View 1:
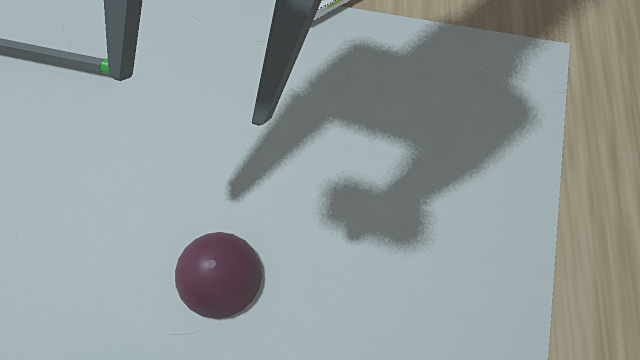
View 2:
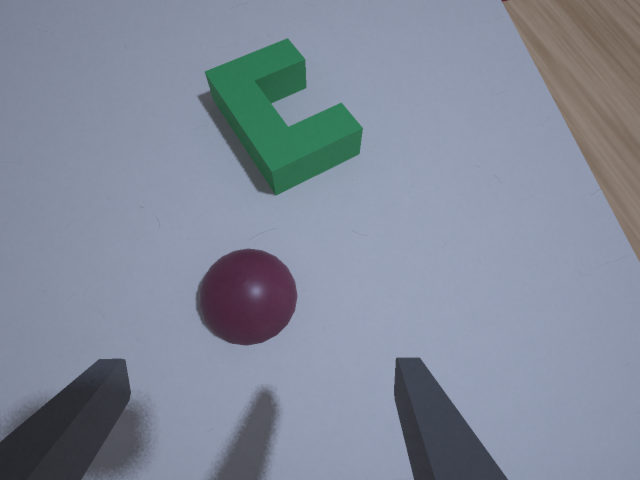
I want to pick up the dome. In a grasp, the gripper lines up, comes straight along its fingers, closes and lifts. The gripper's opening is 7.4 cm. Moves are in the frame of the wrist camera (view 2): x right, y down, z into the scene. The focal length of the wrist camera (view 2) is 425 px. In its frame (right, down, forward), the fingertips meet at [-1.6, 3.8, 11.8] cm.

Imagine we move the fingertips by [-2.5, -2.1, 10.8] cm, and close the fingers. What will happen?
It slips out of the fingers as they lift.
